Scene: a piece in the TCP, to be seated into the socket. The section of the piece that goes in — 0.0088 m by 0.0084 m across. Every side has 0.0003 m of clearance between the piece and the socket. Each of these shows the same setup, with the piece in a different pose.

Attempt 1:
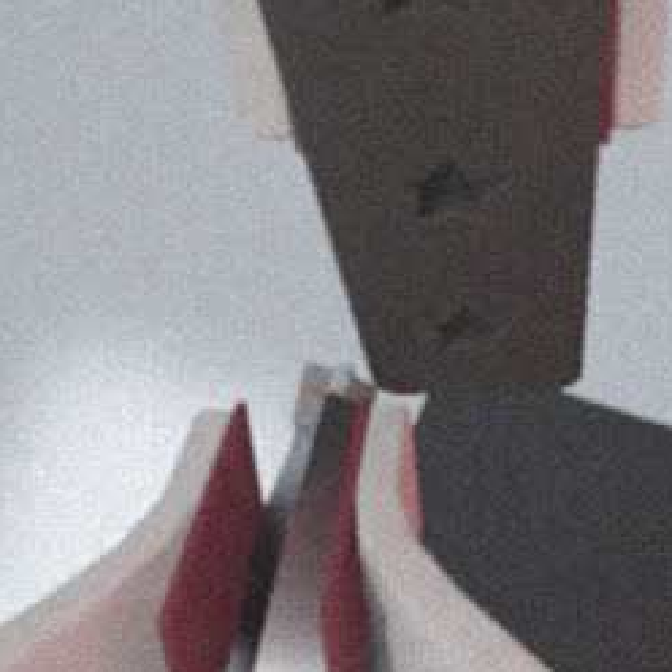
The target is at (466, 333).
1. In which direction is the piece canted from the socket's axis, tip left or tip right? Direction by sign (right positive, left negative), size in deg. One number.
9.2

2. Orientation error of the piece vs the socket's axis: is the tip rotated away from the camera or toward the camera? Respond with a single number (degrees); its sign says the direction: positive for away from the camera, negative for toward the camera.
7.3

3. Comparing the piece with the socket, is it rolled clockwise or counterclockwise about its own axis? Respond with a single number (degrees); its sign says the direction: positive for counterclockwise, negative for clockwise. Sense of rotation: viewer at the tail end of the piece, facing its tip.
-28.0

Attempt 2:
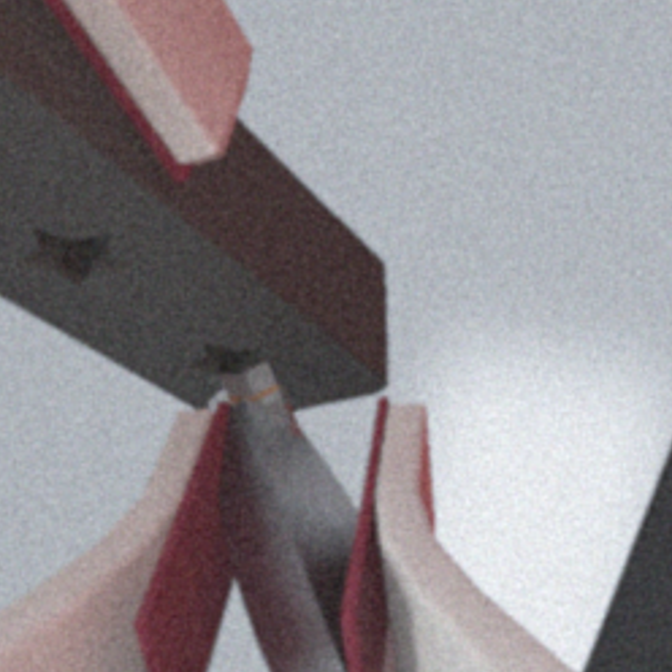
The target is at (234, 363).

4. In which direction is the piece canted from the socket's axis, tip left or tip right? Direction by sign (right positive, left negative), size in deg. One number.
-17.6

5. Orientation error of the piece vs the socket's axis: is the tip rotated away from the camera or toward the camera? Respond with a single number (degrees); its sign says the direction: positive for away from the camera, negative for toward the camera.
11.9

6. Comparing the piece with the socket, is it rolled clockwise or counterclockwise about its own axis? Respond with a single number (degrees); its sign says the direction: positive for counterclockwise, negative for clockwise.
4.3

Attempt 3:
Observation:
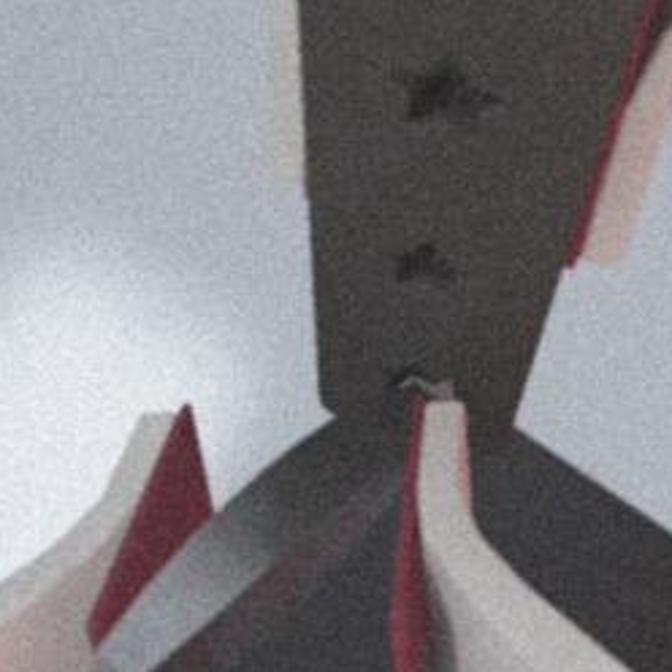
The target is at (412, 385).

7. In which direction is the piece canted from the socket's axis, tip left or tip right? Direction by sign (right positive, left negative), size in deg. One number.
21.8

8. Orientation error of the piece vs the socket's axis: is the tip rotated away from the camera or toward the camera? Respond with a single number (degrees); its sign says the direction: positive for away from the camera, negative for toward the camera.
27.9

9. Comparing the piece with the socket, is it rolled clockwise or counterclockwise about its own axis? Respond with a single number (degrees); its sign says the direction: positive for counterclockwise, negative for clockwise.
-6.4

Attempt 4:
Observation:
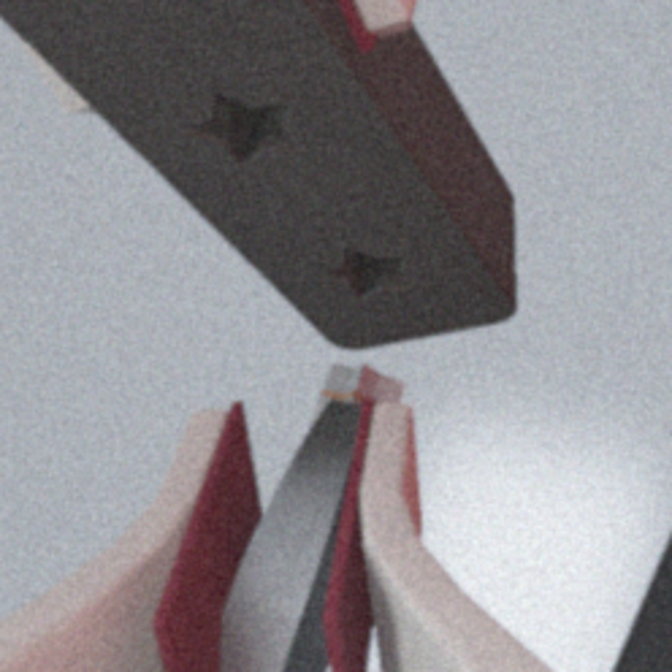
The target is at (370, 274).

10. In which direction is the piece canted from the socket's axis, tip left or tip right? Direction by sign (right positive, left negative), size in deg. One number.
16.4

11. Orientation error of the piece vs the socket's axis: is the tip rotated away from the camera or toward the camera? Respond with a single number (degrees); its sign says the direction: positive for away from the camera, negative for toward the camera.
-9.7

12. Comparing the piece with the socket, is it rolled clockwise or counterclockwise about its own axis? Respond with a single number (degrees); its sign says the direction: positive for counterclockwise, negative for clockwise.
-18.2

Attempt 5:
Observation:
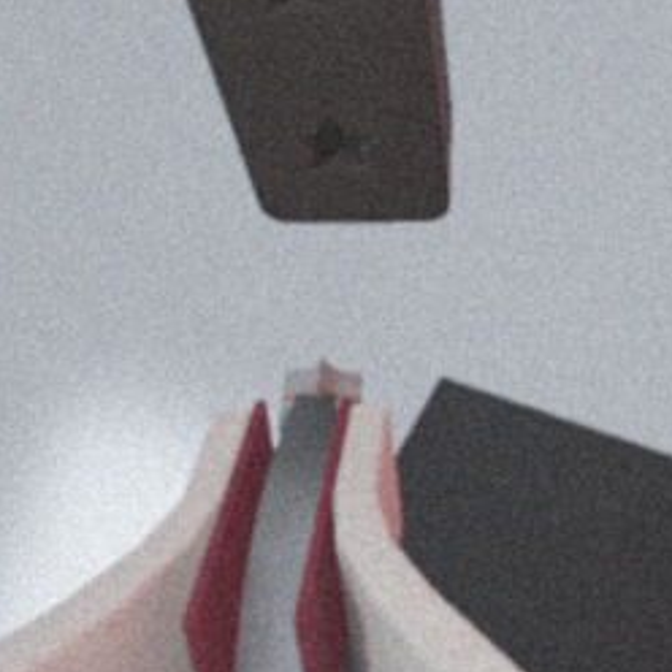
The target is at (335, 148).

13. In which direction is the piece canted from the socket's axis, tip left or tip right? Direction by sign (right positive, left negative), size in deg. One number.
2.5

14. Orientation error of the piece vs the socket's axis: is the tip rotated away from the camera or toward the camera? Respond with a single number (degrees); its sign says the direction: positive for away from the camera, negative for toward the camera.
2.2

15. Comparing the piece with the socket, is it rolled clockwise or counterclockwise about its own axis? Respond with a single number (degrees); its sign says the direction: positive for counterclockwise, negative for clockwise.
-2.4

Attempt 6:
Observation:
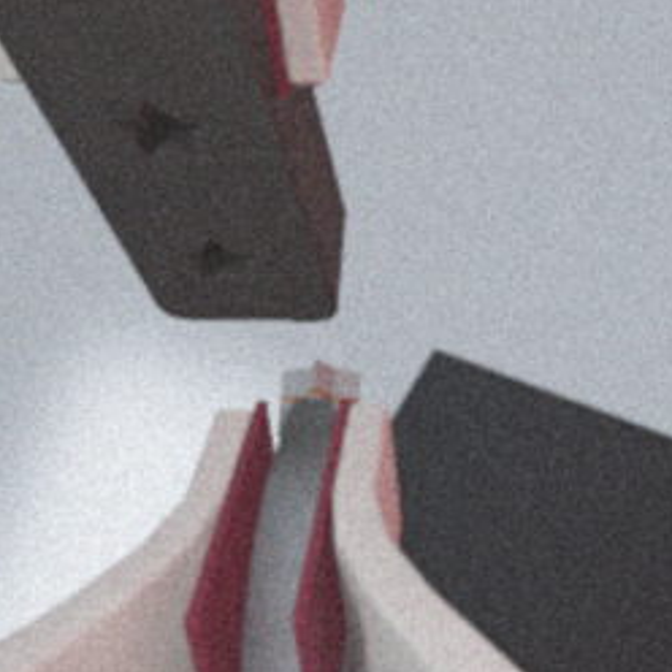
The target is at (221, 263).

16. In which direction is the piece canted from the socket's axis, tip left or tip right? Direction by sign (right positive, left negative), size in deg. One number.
-0.1

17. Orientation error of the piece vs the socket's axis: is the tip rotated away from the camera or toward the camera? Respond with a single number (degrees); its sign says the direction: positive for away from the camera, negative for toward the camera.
-0.5

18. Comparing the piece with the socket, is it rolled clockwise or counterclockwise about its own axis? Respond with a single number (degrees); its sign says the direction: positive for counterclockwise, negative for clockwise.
0.0

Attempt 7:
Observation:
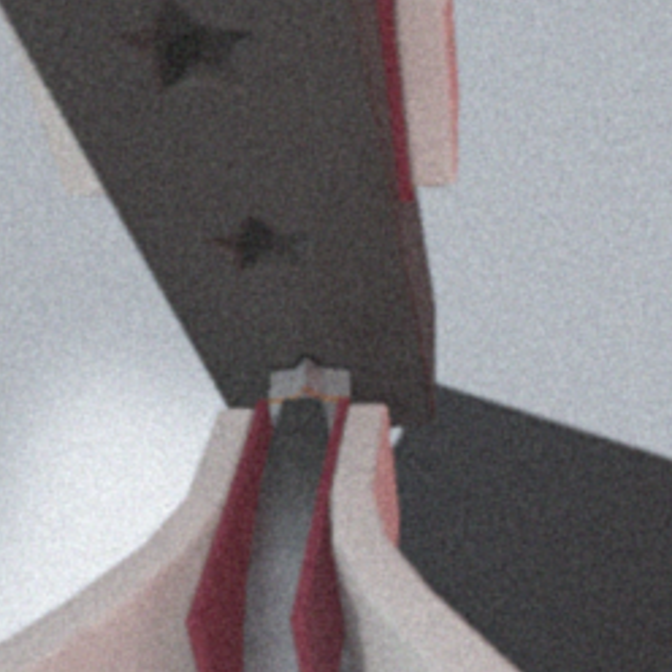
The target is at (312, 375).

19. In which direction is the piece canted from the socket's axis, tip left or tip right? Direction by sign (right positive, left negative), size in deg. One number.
0.0

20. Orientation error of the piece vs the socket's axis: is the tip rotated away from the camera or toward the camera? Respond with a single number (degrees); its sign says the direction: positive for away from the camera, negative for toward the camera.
0.0

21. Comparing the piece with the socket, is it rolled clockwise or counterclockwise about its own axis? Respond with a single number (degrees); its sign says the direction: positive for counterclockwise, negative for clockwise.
0.0
